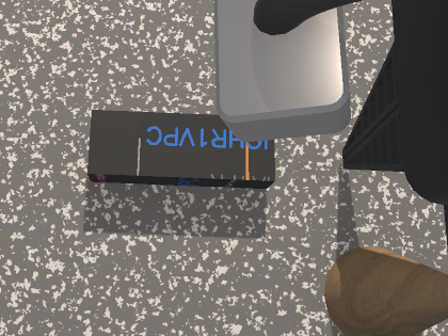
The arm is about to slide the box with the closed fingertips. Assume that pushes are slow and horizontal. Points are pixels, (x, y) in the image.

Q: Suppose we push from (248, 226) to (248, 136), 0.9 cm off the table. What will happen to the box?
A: It slides, and turns counterclockwise by about 30° (seen from above).
